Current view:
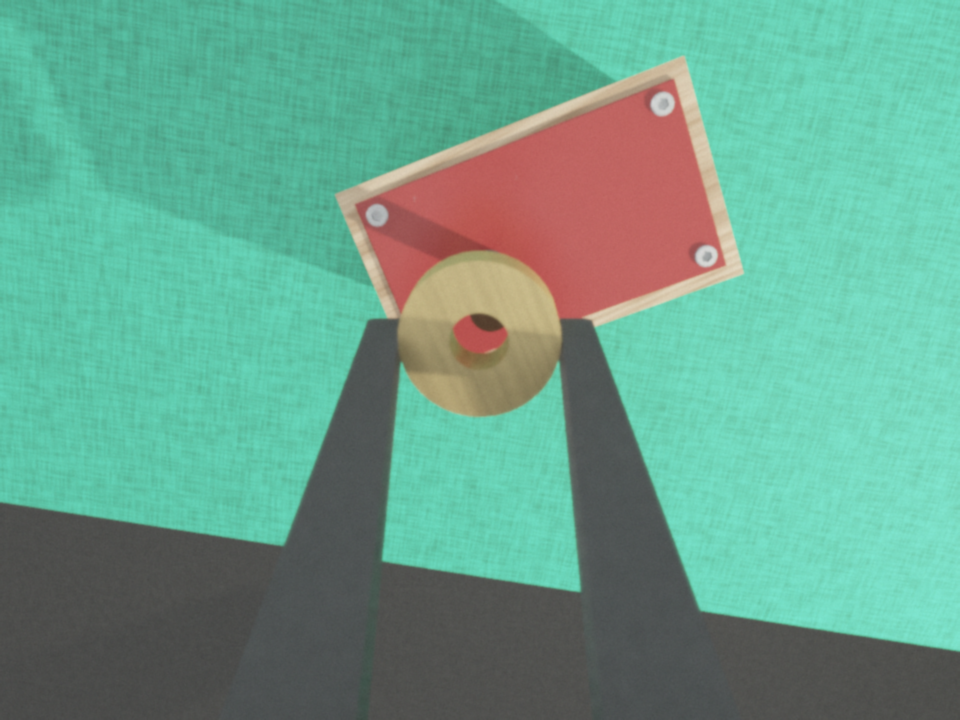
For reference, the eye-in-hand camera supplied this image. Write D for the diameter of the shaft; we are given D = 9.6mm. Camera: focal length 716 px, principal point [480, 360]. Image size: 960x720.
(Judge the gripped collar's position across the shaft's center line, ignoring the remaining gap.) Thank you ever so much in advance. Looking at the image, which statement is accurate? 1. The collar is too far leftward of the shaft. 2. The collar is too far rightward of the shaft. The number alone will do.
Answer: 1
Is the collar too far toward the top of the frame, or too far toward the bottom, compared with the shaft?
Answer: Too far toward the bottom
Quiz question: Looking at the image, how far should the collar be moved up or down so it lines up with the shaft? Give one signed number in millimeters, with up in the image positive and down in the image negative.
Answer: +1.7 mm
